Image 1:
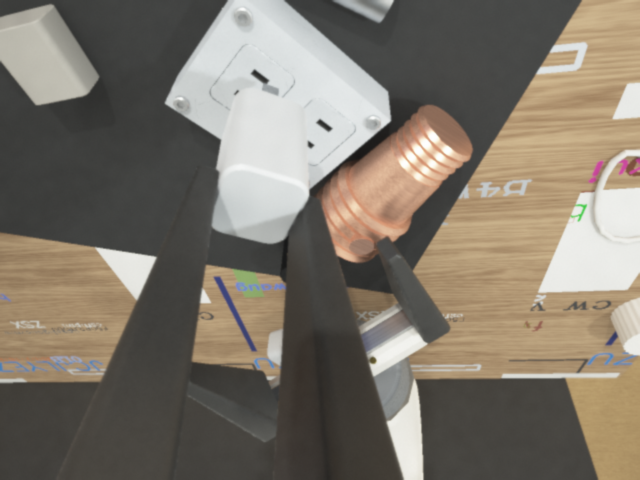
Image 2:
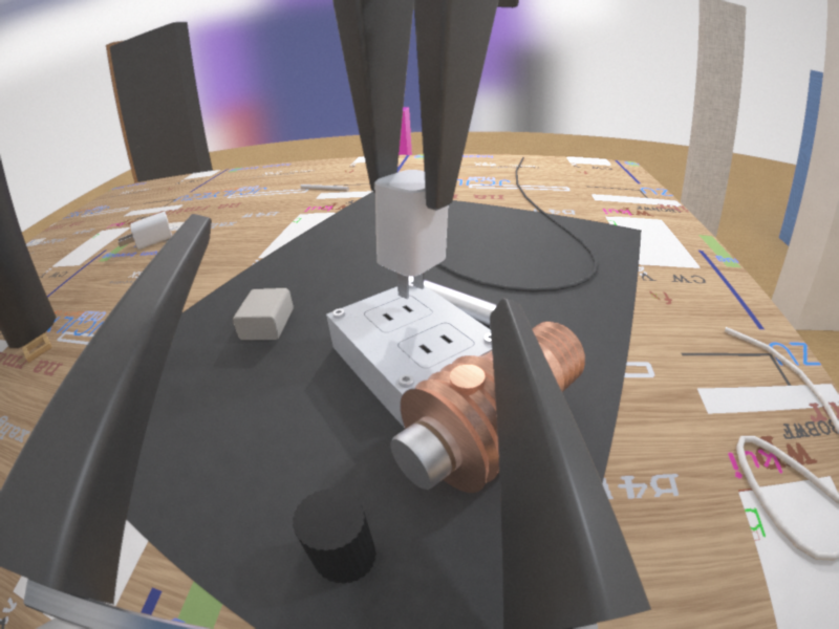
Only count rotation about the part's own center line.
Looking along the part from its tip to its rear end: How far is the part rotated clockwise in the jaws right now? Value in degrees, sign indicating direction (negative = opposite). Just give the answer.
0
